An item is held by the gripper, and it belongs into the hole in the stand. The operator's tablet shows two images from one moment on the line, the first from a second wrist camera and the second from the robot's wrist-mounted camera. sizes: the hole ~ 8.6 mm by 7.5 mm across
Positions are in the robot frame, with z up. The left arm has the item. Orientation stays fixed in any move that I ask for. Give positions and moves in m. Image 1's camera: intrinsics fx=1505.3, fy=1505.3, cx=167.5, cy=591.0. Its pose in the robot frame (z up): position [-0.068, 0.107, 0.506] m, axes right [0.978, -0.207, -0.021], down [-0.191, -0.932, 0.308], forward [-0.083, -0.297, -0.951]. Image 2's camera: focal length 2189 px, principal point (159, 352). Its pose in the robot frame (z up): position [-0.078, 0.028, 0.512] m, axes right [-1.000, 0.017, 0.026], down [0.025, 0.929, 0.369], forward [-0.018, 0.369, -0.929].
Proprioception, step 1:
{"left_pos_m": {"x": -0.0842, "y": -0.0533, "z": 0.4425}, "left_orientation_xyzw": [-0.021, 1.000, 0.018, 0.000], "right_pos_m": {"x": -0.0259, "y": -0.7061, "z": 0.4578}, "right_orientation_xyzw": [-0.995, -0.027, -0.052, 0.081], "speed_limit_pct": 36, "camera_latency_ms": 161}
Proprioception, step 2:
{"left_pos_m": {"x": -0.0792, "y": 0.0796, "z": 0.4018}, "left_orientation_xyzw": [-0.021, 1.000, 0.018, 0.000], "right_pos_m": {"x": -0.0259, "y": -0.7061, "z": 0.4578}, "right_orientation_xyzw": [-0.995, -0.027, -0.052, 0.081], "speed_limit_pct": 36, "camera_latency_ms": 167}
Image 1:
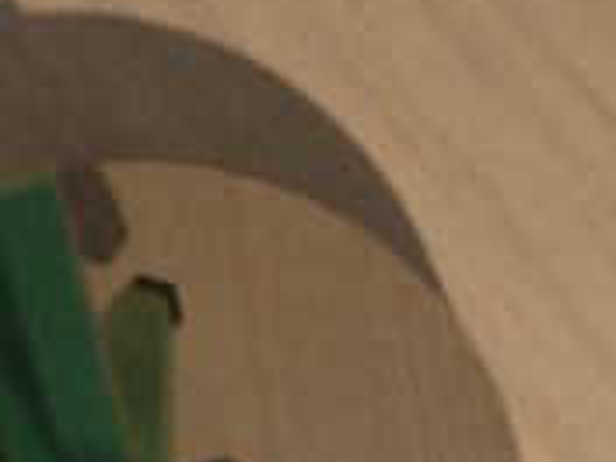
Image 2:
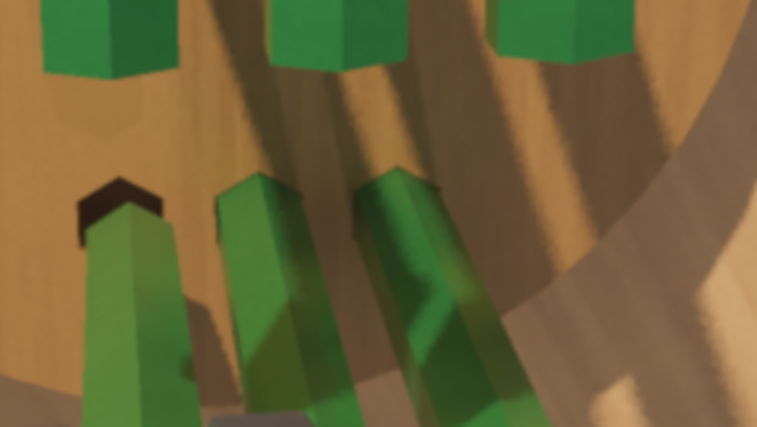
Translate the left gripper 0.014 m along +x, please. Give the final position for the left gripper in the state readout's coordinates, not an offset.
{"x": -0.0652, "y": 0.0796, "z": 0.4018}
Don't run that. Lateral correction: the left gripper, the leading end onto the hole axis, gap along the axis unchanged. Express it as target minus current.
{"x": 0.0008, "y": 0.0000, "z": 0.0000}
